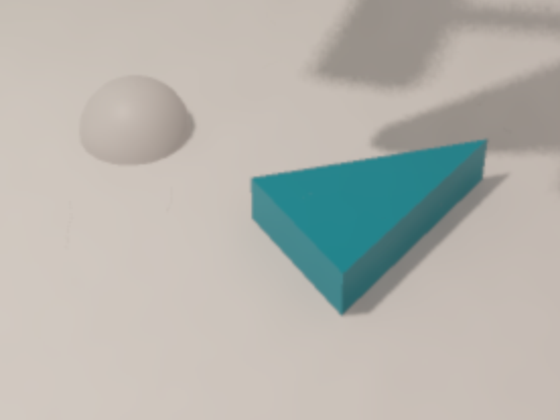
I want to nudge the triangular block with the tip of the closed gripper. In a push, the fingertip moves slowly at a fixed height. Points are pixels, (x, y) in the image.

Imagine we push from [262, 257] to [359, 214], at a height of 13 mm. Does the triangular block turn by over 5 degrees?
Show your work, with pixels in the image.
In the image, it goes mostly right.
The center of mass is at [362, 214].
The push's line passes through the center of mass.
Pushing right, through the center of mass, slides it with almost no turn.
Answer: No.
